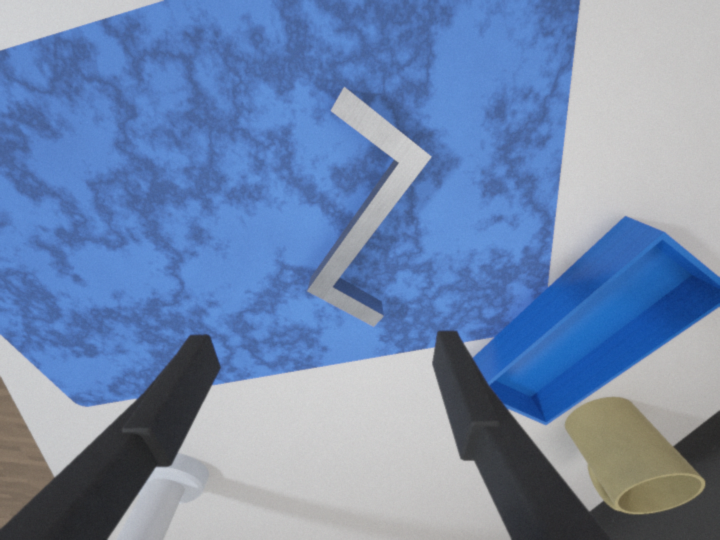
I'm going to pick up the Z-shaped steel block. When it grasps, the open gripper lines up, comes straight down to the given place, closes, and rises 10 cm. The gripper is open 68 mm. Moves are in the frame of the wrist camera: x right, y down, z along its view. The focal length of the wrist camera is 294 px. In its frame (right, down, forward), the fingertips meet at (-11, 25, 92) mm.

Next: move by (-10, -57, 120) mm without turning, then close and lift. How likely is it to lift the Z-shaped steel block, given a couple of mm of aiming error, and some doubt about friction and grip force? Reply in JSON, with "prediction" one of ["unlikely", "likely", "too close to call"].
{"prediction": "too close to call"}
